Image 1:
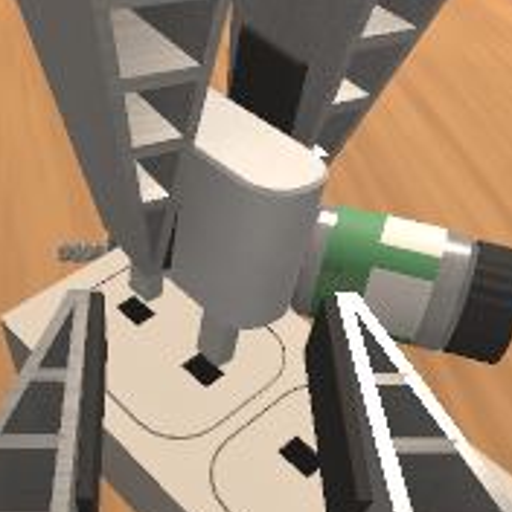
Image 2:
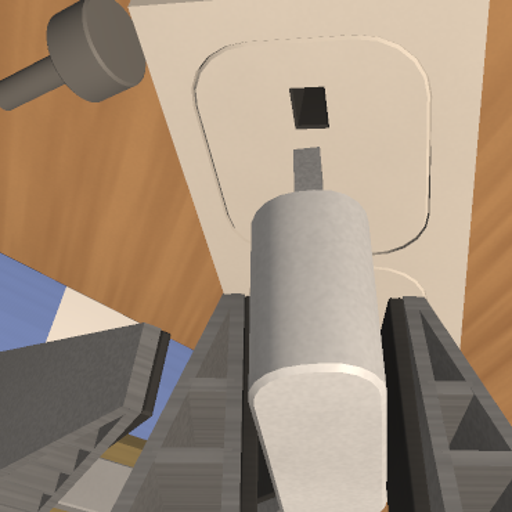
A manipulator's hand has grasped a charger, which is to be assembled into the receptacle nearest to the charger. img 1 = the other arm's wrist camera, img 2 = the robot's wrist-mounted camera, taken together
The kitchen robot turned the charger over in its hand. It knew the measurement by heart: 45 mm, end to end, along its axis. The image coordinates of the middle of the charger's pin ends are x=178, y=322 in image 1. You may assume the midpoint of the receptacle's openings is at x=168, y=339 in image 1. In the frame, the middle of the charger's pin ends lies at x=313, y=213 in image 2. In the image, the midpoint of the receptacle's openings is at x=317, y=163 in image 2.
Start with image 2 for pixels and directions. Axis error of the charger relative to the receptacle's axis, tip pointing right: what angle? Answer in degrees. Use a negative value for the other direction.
-8

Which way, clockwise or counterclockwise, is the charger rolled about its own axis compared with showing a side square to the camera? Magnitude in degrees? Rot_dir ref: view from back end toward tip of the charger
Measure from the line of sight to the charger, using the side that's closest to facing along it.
counterclockwise, 2°

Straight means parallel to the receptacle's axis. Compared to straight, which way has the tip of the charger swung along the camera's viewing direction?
Away from the camera

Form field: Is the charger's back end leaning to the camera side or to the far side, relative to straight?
The back end leans 2° to the camera side.

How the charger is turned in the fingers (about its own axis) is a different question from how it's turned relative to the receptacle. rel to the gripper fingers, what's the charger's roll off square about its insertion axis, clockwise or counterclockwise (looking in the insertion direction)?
counterclockwise

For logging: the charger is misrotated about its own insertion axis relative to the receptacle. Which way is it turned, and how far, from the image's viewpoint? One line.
clockwise 2 degrees

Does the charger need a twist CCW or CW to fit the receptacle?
It needs a 2° twist CCW.

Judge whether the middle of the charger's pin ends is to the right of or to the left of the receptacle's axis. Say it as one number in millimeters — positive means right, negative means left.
0.7

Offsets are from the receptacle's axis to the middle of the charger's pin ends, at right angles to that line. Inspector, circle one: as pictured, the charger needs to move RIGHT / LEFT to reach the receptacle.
Left

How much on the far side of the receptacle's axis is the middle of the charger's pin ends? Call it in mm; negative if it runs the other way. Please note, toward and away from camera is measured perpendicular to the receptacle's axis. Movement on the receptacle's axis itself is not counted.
3.3

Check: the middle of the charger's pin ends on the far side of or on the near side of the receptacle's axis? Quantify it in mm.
far side, 3.3 mm
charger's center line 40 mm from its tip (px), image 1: x=203, y=147
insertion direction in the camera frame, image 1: [0.03, 0.63, 0.78]
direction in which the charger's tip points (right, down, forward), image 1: [-0.09, 0.69, 0.71]
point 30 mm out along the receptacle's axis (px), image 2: x=295, y=305
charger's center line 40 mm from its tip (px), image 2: x=324, y=427
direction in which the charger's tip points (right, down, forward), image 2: [0.00, -0.82, 0.57]
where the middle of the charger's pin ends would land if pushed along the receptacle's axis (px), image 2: x=319, y=178
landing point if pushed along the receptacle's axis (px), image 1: x=178, y=348

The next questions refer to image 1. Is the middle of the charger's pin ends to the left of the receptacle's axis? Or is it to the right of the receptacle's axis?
right

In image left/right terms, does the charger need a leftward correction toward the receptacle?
Yes

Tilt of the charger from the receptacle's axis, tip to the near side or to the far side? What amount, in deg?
near side, 5°
